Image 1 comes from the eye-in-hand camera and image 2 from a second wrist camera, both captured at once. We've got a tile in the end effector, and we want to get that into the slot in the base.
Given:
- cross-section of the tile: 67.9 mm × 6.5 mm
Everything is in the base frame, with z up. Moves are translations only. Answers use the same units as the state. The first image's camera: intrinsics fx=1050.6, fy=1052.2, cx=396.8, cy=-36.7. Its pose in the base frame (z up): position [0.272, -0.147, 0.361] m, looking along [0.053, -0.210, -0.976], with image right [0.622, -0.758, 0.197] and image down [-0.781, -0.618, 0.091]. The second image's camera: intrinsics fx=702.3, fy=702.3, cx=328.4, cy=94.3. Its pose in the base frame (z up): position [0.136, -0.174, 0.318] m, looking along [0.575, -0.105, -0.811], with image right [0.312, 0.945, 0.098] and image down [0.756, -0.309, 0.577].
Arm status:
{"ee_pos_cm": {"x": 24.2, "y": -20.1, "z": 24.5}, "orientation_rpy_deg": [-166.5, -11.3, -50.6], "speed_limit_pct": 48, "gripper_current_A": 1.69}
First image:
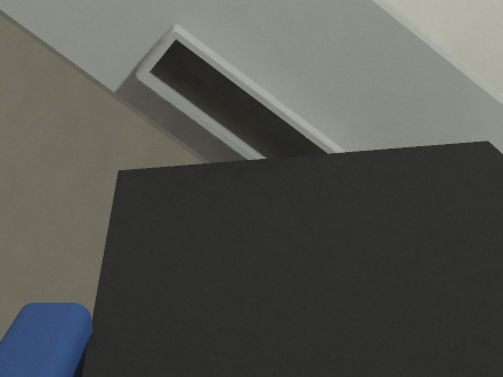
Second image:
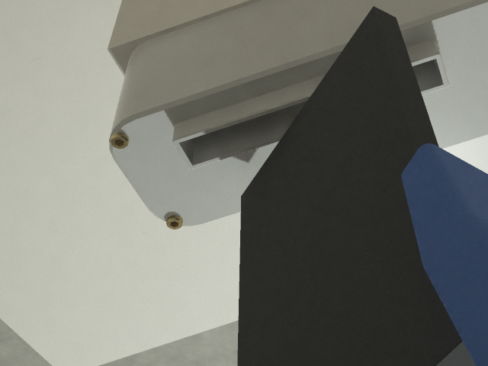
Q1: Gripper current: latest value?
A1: 1.69 A
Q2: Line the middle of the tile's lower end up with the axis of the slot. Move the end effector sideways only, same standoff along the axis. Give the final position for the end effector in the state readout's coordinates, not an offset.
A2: {"x": 24.2, "y": -20.2, "z": 24.5}
